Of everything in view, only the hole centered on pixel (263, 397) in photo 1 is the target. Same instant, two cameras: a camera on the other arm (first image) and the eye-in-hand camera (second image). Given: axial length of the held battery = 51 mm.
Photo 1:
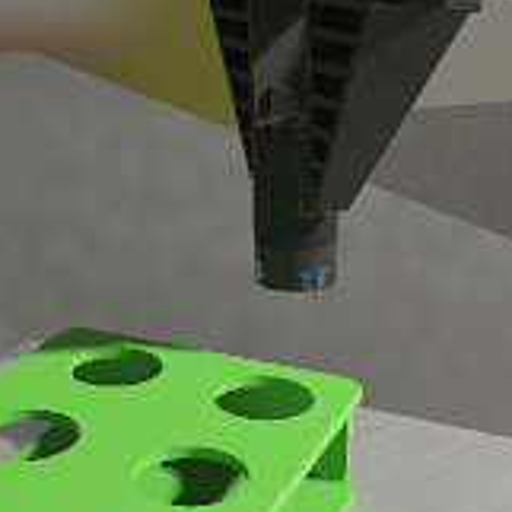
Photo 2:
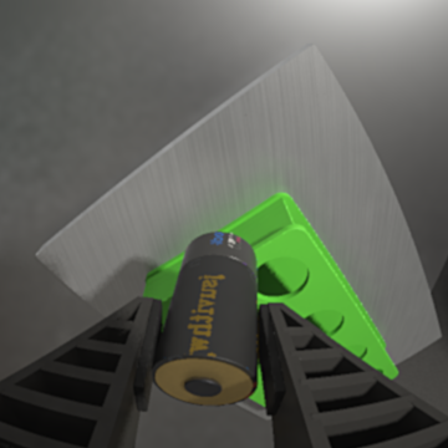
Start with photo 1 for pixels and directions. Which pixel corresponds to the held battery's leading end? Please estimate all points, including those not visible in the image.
[296, 281]
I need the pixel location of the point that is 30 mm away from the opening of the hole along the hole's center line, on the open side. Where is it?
[266, 295]
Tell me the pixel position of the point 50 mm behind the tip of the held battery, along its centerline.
[294, 121]
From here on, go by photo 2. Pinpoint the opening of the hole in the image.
[279, 280]
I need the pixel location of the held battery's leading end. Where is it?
[220, 261]
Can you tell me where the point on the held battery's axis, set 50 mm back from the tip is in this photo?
[203, 385]
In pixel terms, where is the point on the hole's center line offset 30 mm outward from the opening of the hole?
[291, 329]
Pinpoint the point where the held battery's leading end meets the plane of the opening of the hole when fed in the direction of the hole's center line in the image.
[219, 230]
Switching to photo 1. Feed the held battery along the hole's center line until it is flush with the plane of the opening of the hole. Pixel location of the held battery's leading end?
[294, 342]
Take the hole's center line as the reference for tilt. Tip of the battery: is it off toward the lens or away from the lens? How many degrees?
Toward the lens, 4.7°
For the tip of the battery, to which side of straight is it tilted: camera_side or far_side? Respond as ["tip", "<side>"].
["tip", "camera_side"]
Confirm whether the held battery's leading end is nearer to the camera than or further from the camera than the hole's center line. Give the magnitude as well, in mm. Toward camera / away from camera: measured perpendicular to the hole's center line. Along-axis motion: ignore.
further, 39.8 mm
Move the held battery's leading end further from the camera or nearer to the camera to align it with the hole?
nearer
